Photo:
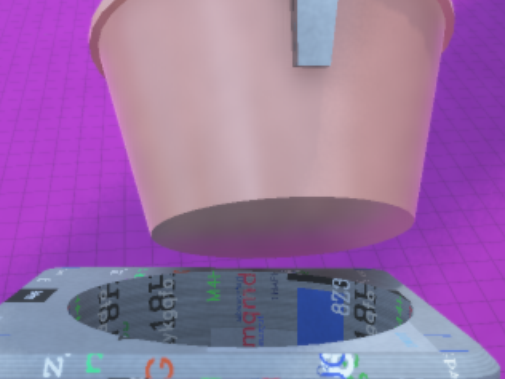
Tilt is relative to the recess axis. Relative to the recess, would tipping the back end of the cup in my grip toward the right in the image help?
Yes
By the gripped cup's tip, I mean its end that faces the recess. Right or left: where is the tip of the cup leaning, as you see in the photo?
right
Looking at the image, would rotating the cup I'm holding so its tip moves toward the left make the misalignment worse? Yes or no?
No
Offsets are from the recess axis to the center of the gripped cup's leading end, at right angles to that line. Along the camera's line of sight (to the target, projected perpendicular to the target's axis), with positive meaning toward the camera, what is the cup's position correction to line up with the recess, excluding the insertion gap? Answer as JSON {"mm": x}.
{"mm": 17.4}
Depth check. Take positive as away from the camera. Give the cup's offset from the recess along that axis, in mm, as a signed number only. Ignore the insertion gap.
+17.4
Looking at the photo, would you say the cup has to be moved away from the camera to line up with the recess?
No
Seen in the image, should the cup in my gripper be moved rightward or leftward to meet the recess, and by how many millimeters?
Leftward, 6.1 mm
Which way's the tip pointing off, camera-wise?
Toward the camera.
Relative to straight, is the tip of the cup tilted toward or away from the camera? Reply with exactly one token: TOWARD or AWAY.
TOWARD
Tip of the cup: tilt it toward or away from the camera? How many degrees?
Away, 20°
